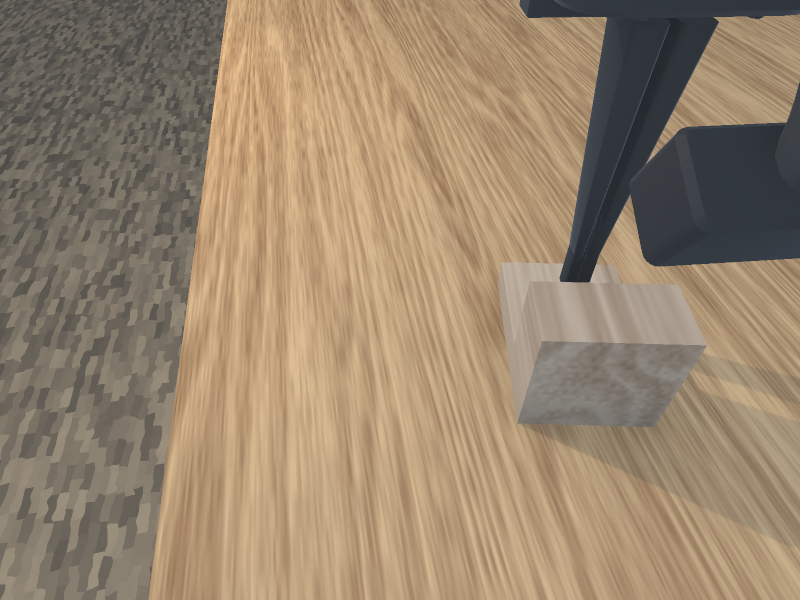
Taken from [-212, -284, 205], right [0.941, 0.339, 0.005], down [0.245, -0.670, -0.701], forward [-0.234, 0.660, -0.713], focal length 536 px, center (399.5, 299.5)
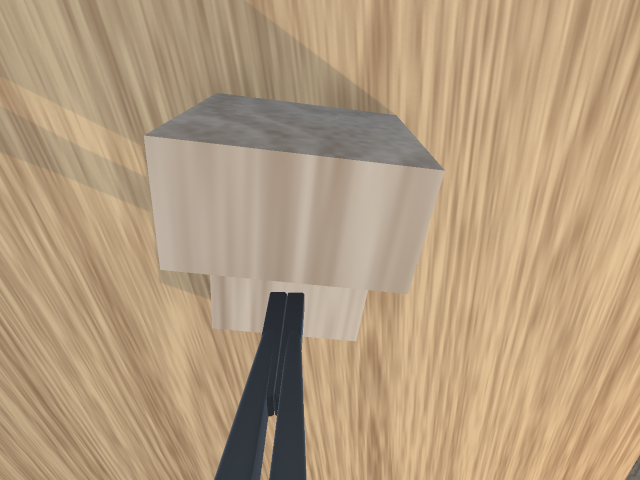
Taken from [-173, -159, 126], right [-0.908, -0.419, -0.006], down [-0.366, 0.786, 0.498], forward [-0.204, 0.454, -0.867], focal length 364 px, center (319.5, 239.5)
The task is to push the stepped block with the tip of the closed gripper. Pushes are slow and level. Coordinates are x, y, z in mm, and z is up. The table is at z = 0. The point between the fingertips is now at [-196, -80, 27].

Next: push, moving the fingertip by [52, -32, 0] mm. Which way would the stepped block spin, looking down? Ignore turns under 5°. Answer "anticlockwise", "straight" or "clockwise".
clockwise
